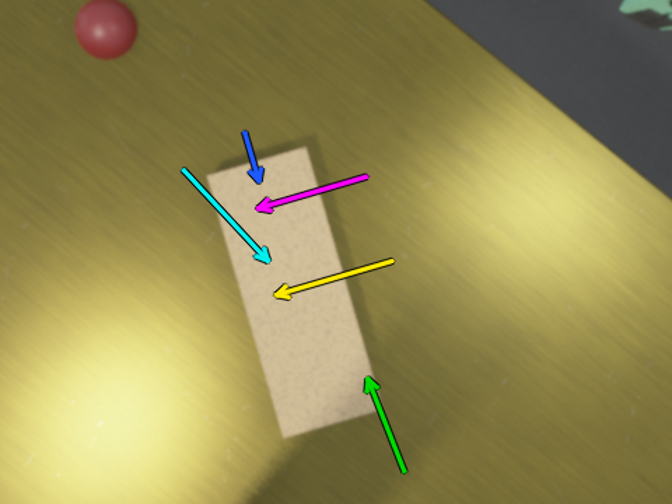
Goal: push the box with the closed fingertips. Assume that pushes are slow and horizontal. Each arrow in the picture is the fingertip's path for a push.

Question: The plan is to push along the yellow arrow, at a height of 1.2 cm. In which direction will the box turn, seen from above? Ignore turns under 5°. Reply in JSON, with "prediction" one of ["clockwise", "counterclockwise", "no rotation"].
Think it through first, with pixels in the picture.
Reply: The push goes from (392, 261) to (276, 294).
In the picture, it goes mostly left.
The center of mass is at (294, 289).
The push's line passes through the center of mass.
Pushing left, through the center of mass, slides it with almost no turn.
Answer: {"prediction": "no rotation"}
